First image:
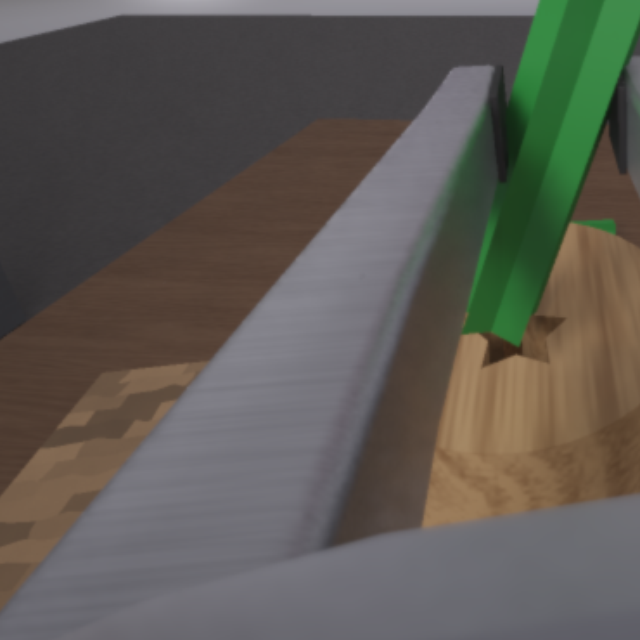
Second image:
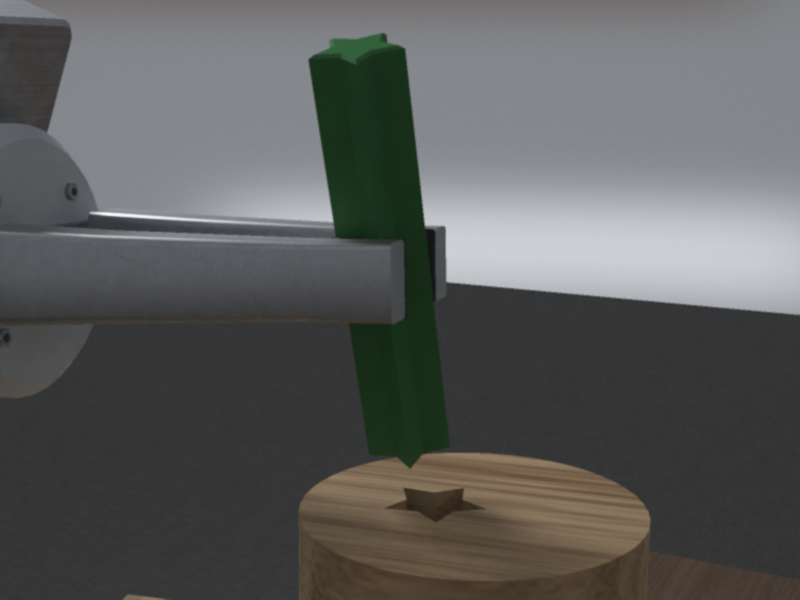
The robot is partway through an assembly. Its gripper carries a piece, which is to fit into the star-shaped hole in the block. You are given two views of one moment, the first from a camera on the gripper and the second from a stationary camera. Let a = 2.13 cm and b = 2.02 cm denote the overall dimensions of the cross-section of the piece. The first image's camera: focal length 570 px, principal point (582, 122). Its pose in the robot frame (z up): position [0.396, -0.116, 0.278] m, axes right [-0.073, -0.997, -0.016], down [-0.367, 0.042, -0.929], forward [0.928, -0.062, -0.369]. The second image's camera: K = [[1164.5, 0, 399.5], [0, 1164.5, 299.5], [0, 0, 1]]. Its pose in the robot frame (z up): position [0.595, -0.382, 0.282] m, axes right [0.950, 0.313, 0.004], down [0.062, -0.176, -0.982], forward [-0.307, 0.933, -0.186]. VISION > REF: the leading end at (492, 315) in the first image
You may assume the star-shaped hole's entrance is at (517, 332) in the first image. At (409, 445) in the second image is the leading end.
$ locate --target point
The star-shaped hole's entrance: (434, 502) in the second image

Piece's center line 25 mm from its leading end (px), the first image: (521, 227)
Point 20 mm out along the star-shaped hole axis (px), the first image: (512, 268)
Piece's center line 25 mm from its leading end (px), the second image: (398, 366)
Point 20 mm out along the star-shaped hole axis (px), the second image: (435, 428)
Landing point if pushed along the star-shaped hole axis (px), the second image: (409, 492)
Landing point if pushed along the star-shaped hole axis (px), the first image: (496, 358)
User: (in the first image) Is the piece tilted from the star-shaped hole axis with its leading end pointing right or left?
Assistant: Left
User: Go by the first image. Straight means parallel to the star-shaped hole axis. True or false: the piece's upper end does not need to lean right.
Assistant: true
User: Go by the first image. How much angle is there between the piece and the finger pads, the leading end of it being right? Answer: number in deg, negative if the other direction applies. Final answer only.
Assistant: -21
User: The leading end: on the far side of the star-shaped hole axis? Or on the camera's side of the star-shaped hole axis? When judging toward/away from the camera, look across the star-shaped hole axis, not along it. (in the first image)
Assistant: Camera's side
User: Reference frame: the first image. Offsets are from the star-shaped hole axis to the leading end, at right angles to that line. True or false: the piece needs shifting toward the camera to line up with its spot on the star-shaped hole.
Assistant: False
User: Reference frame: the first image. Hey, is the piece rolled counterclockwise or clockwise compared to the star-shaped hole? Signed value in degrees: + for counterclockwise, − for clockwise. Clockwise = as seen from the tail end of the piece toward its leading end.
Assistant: 0
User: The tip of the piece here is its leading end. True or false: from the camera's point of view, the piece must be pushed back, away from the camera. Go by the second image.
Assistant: False
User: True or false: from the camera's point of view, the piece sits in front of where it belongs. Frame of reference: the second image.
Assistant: False
